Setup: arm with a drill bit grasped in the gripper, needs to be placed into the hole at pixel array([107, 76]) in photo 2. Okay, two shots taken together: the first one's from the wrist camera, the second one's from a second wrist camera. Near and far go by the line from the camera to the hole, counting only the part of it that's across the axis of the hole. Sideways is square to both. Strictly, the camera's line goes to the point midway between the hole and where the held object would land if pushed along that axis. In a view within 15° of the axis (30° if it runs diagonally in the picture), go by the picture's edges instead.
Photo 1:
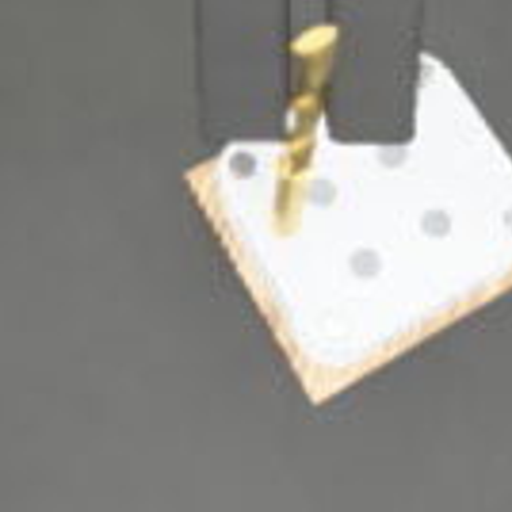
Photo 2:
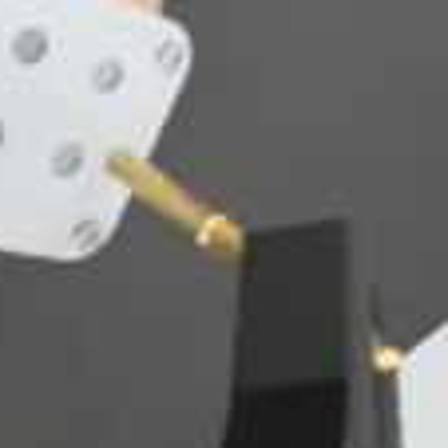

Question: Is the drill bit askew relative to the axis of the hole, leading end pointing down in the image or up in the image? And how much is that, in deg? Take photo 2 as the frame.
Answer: Up, 2°

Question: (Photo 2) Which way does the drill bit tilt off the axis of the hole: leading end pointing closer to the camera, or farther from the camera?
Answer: Farther

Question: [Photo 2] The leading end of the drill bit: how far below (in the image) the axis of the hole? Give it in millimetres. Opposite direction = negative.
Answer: 10.9

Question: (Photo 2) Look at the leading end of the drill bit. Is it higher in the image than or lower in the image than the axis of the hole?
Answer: Lower

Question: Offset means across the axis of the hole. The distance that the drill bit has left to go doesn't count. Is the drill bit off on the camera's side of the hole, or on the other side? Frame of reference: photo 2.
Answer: the other side

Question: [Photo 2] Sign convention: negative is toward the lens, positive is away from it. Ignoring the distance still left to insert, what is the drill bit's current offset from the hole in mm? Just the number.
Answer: 10.9
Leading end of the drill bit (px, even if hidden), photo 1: (284, 226)
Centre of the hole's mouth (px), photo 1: (364, 263)
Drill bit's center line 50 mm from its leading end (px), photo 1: (306, 97)
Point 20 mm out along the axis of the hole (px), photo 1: (377, 232)
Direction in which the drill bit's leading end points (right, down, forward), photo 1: [-0.07, 0.40, 0.91]
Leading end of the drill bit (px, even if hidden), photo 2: (117, 160)
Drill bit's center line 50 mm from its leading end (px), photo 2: (311, 302)
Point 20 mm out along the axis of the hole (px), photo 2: (182, 117)
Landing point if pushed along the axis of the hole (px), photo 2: (115, 159)
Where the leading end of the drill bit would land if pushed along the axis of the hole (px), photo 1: (284, 226)

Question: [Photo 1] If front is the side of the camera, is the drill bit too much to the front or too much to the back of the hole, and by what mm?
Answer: Too much to the back, 3.4 mm.

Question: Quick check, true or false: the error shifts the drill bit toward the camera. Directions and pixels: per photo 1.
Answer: False
